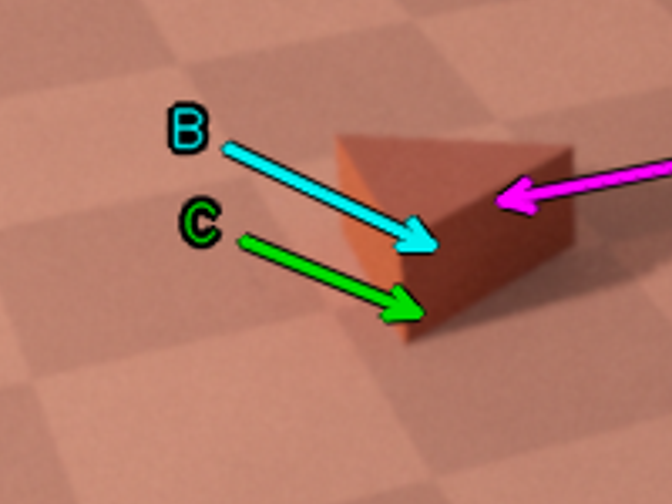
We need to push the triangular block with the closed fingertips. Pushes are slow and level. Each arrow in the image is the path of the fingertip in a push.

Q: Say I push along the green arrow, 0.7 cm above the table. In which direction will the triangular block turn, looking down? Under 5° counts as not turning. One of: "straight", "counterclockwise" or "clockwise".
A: counterclockwise
